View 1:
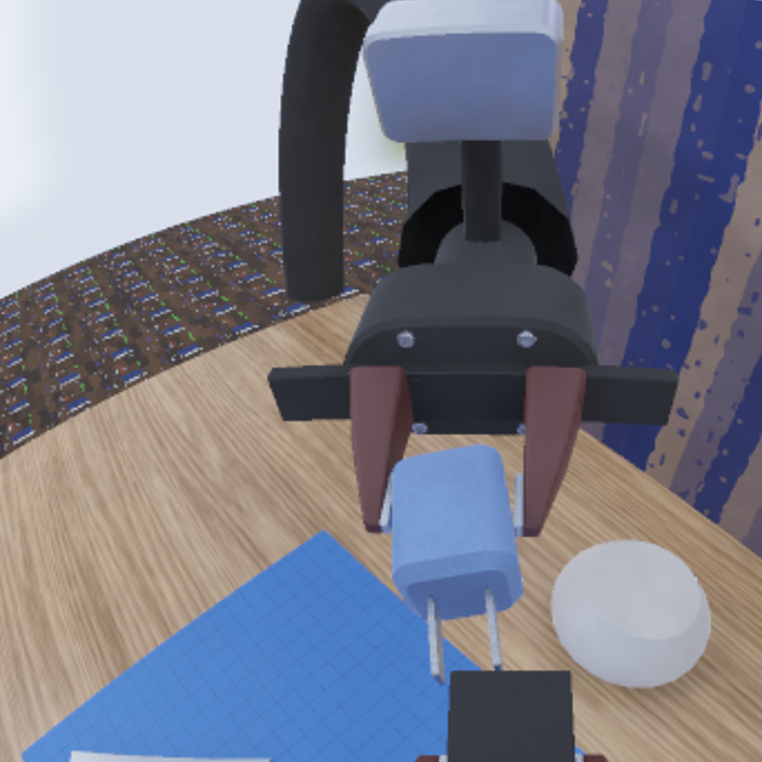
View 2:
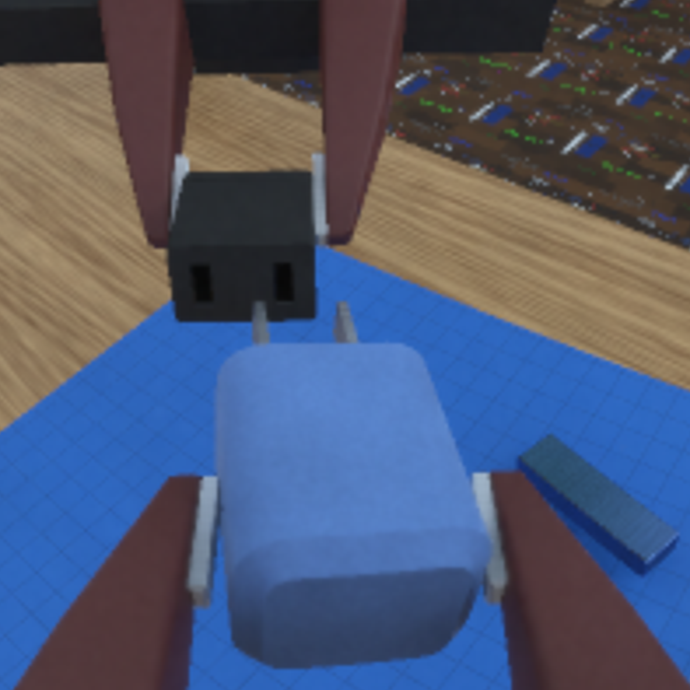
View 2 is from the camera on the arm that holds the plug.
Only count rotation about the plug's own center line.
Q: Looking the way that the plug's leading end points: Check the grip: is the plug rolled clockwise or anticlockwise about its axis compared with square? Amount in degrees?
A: 7° clockwise
